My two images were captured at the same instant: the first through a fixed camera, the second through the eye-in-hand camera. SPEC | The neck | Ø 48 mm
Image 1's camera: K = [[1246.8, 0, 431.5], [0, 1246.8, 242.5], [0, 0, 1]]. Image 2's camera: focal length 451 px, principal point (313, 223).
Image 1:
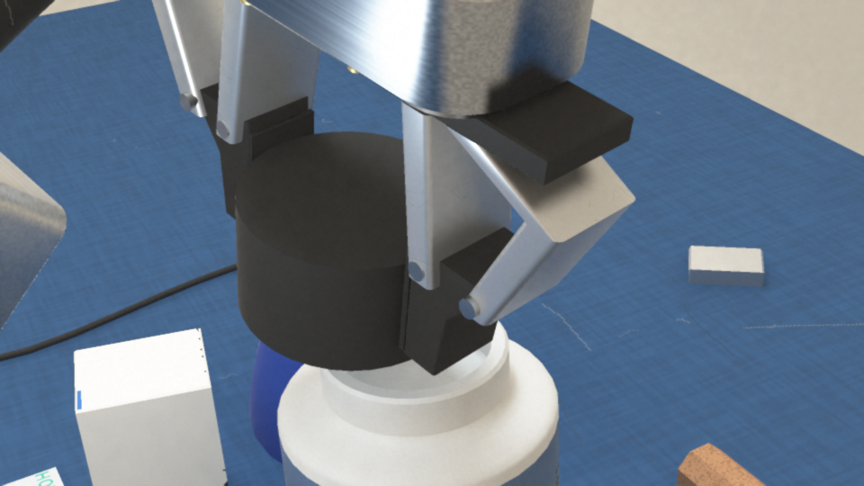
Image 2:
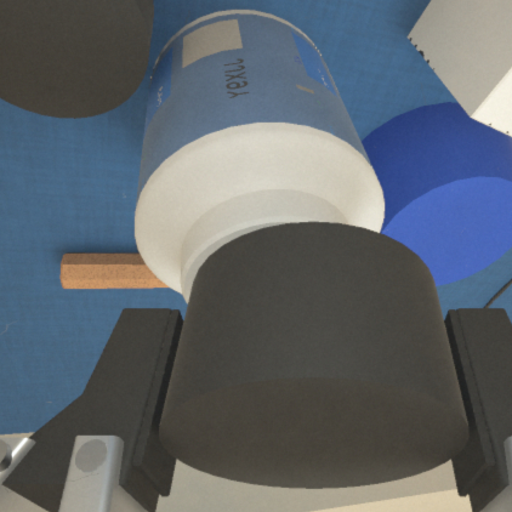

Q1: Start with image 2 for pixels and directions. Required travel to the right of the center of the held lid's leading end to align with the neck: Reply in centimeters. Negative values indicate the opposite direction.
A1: -0.85
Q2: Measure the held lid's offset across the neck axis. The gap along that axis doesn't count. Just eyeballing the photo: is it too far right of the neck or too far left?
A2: It's too far right.
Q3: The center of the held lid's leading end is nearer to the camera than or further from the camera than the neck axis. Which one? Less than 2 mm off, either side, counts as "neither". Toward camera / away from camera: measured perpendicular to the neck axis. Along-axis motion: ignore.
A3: nearer
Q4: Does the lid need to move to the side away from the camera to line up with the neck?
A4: Yes
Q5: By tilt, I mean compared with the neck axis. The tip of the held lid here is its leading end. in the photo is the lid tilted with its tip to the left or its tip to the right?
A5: right
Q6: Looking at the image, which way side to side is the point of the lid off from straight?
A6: Right
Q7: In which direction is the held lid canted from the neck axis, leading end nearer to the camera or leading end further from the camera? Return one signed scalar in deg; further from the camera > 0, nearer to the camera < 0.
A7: 1
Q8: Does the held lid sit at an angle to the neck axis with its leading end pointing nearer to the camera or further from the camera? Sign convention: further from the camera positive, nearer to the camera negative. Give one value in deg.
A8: 1
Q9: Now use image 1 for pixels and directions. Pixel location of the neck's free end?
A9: (413, 343)
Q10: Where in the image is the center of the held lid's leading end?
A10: (349, 295)
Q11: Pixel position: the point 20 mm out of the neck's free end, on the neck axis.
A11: (408, 275)
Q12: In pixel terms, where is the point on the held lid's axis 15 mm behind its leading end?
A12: (351, 246)
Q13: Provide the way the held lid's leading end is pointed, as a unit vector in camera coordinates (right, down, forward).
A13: [-0.07, 0.79, 0.61]
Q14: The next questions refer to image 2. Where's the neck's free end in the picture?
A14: (274, 283)
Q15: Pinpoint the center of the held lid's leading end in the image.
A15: (313, 304)
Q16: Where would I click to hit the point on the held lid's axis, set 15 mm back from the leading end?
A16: (313, 368)
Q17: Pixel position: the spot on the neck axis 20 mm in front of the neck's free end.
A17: (285, 350)
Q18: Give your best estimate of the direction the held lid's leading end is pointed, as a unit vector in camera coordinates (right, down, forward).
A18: [0.00, -0.71, 0.70]
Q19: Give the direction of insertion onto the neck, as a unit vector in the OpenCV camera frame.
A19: [-0.19, -0.71, 0.68]
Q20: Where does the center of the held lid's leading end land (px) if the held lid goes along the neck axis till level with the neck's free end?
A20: (300, 247)
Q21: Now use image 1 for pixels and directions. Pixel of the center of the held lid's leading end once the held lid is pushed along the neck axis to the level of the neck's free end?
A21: (355, 353)
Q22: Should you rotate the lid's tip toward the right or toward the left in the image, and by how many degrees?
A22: Toward the right, 7°
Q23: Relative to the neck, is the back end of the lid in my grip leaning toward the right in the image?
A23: Yes
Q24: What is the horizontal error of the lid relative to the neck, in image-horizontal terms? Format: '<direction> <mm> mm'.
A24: left 14.7 mm
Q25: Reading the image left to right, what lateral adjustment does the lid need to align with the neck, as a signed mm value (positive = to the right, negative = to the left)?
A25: +14.7 mm
